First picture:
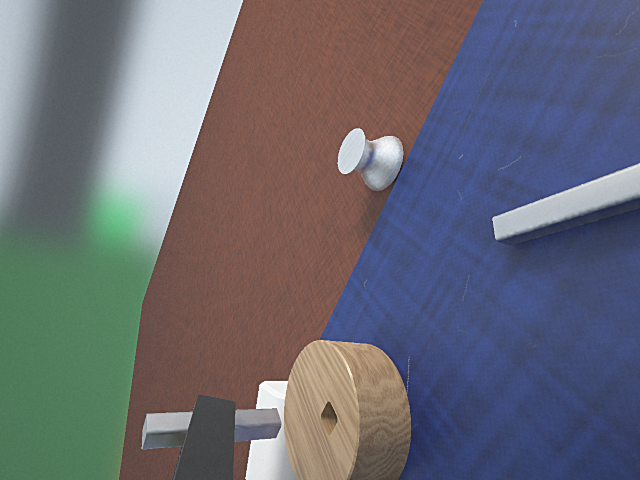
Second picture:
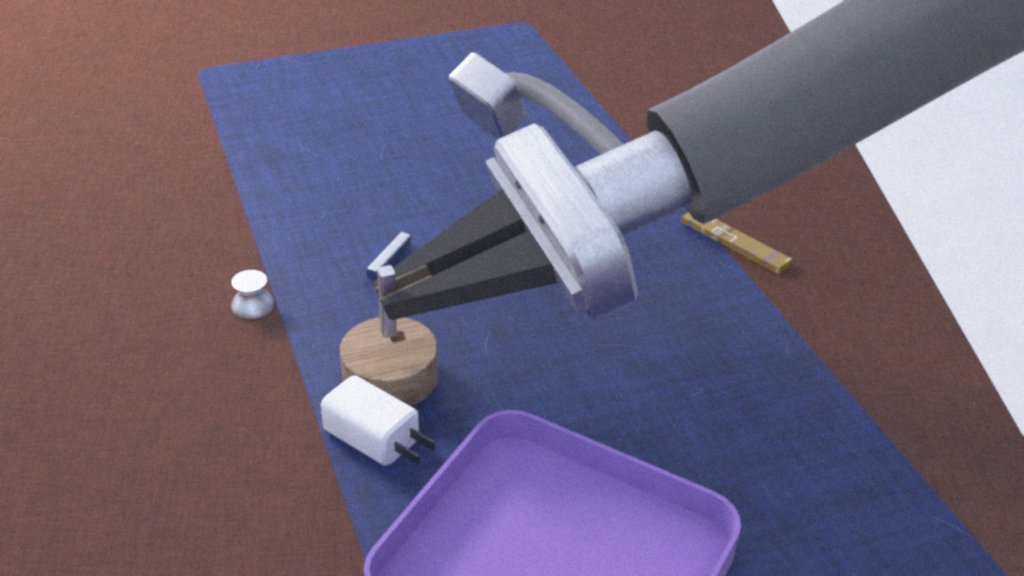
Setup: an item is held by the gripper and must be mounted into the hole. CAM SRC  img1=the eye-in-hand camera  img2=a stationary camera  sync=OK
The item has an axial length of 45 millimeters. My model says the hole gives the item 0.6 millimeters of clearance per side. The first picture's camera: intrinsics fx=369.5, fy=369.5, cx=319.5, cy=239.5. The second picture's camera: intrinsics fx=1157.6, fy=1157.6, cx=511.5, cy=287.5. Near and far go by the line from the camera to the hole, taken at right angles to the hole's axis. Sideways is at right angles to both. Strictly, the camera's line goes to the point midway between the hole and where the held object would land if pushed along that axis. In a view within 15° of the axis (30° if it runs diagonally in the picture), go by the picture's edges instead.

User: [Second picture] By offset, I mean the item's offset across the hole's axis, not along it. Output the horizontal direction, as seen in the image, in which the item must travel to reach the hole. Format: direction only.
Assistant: right

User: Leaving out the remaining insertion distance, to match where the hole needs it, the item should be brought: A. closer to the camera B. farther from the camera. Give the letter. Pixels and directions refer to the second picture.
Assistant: B

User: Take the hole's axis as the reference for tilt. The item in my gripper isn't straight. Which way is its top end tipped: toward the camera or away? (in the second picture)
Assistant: Toward the camera.

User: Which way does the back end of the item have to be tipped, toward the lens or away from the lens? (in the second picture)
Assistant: Away from the lens

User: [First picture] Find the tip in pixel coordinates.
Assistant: [275, 423]

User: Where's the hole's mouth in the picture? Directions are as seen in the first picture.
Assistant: [328, 418]

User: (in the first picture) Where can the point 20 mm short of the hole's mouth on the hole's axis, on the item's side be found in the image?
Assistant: [278, 419]

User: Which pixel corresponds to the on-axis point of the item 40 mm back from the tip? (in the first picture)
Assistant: [160, 430]

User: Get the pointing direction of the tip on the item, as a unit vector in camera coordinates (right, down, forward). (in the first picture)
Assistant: [0.87, 0.17, 0.47]

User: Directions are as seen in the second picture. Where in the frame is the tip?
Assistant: [388, 332]

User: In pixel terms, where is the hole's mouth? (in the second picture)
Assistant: [397, 336]

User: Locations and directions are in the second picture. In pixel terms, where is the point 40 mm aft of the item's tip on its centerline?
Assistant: [386, 277]

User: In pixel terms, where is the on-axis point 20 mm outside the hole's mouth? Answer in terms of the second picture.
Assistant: [396, 310]

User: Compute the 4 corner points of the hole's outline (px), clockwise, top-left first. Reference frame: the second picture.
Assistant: [387, 333], [402, 330], [407, 339], [392, 343]

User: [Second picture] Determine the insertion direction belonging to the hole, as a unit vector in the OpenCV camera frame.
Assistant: [-0.03, 0.78, 0.62]

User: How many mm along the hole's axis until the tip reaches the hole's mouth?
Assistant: 14.6 mm

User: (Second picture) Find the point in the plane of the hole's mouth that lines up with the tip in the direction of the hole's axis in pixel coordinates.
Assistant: [389, 352]

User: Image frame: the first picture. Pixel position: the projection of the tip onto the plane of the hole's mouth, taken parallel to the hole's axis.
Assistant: [310, 421]
